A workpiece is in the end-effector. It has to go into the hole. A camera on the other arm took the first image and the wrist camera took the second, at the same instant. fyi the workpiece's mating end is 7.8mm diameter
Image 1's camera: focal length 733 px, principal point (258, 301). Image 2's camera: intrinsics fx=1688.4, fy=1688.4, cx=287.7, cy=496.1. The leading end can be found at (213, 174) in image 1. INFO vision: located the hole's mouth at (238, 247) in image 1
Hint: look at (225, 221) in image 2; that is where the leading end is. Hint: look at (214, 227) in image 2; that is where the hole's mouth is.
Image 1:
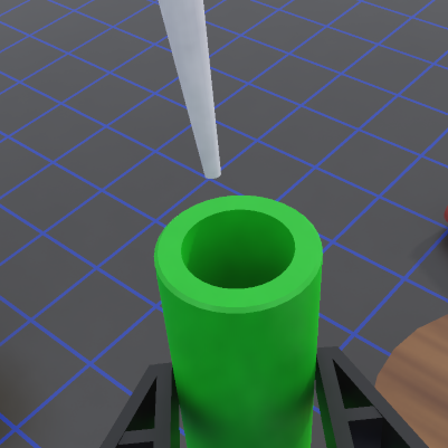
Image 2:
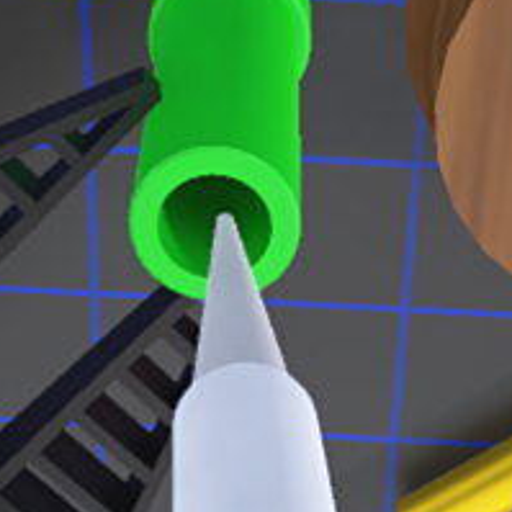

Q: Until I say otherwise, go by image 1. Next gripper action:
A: Tilt the workpiece's rear end 5 deg right and 10 deg toward the camera, pivoting on its leading end. Shift the workpiece 0.2 cm right and 0.4 cm toward the camera. Then push it straight in.
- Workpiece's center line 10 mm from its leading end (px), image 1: (194, 74)
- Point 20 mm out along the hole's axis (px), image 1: (227, 65)
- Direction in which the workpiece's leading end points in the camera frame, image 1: [0.12, 0.77, 0.62]
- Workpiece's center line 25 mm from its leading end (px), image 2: (233, 309)
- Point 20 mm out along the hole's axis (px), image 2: (206, 330)
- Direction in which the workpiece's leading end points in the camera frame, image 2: [-0.06, -0.43, 0.90]
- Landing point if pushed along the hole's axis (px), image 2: (227, 191)
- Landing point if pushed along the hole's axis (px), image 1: (217, 224)
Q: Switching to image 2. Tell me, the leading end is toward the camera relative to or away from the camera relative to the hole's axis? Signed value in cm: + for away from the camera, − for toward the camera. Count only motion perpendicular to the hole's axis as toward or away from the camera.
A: -0.4
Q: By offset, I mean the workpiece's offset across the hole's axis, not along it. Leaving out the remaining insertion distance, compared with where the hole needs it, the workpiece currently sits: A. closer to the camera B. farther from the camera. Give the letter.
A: A
